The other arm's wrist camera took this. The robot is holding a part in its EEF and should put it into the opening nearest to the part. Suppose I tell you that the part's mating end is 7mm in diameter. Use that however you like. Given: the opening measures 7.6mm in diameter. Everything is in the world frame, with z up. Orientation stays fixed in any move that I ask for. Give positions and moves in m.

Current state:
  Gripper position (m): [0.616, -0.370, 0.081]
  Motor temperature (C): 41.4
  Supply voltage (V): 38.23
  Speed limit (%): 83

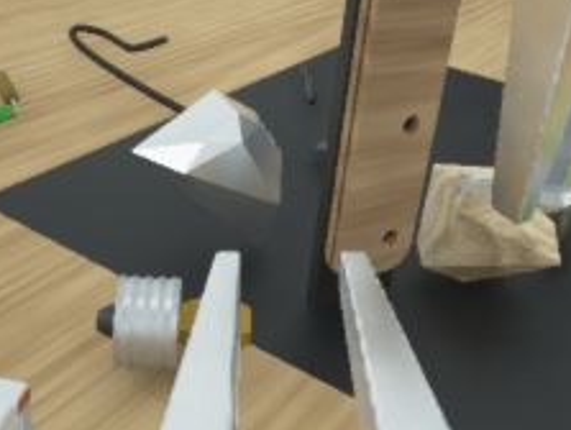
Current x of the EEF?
0.616 m
